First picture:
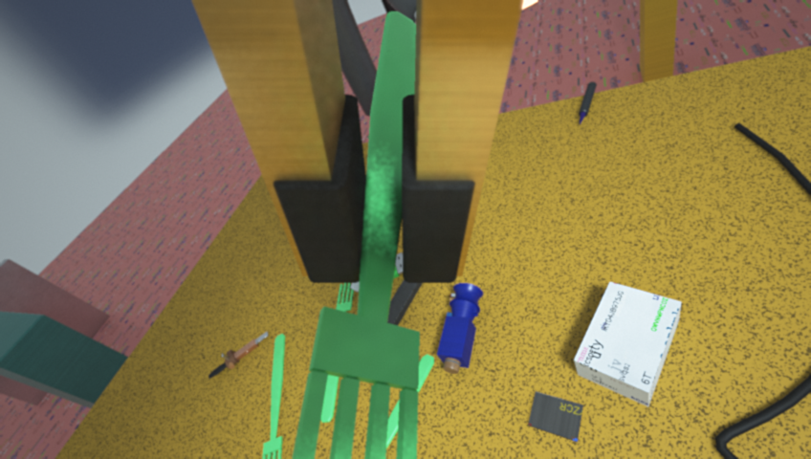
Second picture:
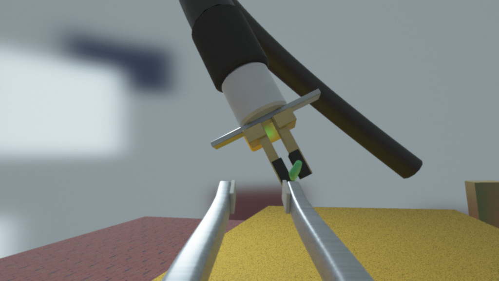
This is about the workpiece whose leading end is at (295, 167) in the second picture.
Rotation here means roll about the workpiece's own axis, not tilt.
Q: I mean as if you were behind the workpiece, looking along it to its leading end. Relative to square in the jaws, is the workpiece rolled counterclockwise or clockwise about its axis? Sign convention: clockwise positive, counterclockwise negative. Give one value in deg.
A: 30
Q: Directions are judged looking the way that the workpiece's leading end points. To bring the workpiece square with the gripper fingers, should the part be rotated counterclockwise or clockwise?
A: counterclockwise
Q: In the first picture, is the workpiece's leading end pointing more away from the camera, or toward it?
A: away
